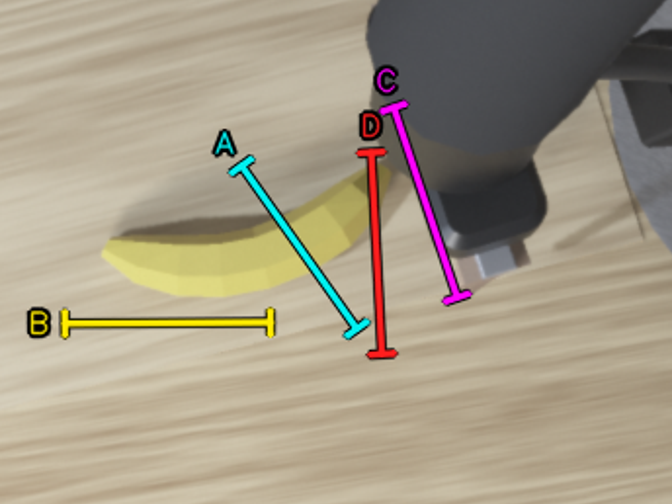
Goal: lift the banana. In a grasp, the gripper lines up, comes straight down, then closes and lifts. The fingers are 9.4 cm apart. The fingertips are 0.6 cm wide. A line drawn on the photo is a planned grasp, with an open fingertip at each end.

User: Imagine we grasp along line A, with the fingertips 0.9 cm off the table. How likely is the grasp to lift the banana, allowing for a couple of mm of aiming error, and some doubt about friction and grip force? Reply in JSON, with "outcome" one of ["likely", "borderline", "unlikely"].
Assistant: {"outcome": "likely"}
